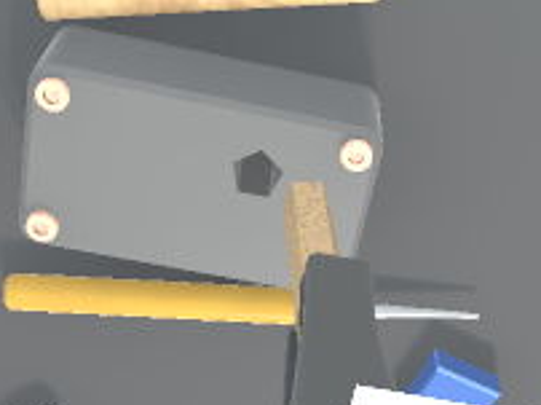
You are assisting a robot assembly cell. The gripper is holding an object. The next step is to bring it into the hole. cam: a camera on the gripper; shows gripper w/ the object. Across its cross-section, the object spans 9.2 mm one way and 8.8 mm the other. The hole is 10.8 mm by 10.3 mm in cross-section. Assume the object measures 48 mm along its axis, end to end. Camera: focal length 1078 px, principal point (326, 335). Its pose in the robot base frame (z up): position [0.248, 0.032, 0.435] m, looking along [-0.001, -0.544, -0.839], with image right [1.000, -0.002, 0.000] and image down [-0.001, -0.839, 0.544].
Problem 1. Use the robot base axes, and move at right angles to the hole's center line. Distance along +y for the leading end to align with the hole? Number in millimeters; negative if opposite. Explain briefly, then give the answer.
Move right ≈ -10.5 mm, along [0.99, -0.10, 0.00]
Move to the far side ≈ 3.1 mm, along [-0.10, -0.99, 0.00]
y: -10.5 × -0.1 + 3.1 × -0.99 = -2.0 mm
So: -2.0
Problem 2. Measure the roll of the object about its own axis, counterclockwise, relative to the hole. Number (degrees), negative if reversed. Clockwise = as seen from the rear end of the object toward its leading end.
-24
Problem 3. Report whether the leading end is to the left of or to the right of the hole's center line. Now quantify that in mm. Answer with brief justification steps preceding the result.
Leading end at (306, 199), hole at (256, 174)
Gap along the axis ≈ 16.1 mm
Pushed straight in, it lands at (307, 166)
Its miss has a component of 50.1 px right
Scale that way ≈ 4.79 px/mm
Offset = 50.1 / 4.79 = 10.5 mm
So: 10.5 mm right
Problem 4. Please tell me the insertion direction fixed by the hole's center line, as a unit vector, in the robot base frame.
[0.00, 0.00, -1.00]
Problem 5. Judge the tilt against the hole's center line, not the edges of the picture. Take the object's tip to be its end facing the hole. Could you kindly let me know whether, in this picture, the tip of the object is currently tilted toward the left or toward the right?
The tip is tilted toward the left.
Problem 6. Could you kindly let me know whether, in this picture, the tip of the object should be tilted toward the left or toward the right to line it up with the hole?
The tip should be tilted toward the right.
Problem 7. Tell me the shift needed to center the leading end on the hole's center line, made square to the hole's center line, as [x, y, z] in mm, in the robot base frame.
[-10.7, -2.0, 0.0]
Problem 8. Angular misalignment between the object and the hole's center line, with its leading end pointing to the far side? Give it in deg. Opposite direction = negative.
-2
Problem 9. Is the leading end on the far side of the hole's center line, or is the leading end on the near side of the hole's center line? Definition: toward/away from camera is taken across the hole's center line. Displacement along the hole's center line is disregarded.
near side
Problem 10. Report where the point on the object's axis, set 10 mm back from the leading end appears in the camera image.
(310, 225)
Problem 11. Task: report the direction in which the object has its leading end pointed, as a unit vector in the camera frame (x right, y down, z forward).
[-0.08, -0.57, 0.81]
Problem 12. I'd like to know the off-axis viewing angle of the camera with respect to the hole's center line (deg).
25
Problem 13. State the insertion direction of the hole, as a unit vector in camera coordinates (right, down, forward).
[0.00, -0.54, 0.84]
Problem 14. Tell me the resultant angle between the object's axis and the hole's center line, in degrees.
5
